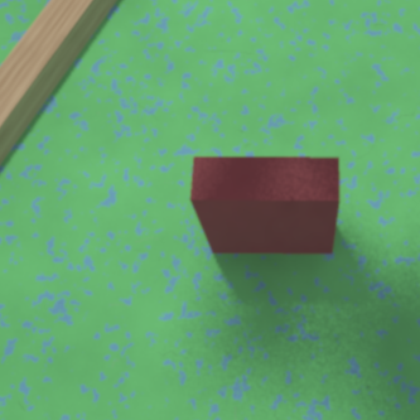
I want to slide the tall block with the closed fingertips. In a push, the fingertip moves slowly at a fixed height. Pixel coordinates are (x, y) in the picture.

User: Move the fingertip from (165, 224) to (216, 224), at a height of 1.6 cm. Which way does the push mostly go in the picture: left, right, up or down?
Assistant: right

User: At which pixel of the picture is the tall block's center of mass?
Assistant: (269, 209)

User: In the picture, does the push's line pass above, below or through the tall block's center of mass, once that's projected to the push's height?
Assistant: Through it

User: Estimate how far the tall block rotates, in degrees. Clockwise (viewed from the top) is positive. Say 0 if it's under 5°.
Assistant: 0
